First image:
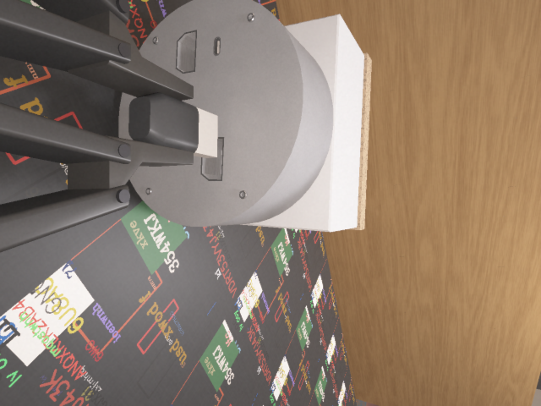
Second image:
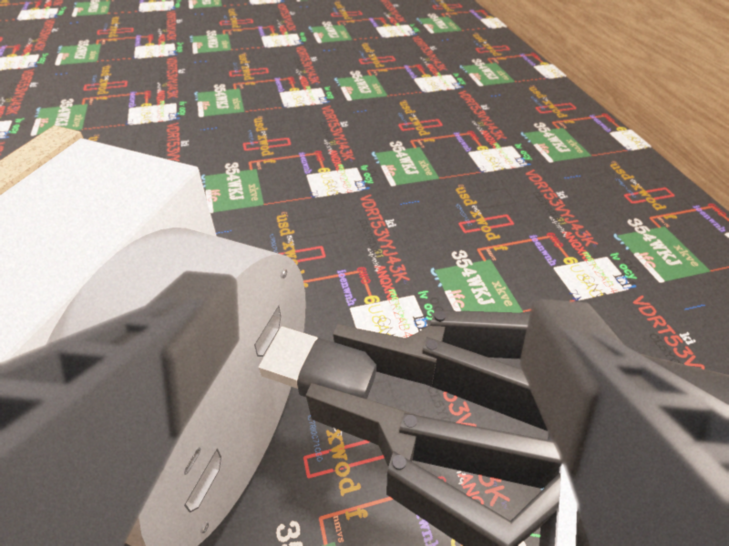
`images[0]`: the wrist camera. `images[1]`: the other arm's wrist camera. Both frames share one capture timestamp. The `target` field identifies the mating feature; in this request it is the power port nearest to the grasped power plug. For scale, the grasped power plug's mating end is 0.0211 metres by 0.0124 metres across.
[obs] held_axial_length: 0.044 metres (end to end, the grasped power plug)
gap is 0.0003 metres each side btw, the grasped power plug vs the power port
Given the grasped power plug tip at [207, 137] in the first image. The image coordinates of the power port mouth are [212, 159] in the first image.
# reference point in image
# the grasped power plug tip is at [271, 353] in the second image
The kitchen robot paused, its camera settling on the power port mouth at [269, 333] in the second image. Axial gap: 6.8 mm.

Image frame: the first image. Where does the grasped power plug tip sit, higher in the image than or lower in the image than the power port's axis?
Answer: higher
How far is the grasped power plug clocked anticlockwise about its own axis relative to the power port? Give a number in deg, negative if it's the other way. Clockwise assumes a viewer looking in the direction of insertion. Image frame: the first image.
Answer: 2
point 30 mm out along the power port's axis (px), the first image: [171, 150]
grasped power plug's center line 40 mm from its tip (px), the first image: [147, 119]
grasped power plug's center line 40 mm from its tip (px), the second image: [360, 382]
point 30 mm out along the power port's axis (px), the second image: [331, 353]
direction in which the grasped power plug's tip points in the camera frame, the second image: [-0.94, -0.26, 0.21]
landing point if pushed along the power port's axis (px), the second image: [257, 349]
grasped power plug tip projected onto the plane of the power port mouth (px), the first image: [216, 140]
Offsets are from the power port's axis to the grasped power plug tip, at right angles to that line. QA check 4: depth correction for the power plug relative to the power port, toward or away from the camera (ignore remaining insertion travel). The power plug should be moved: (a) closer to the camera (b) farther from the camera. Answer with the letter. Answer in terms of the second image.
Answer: b
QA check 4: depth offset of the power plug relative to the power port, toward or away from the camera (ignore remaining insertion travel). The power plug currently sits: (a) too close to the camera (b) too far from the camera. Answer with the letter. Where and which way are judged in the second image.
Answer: a
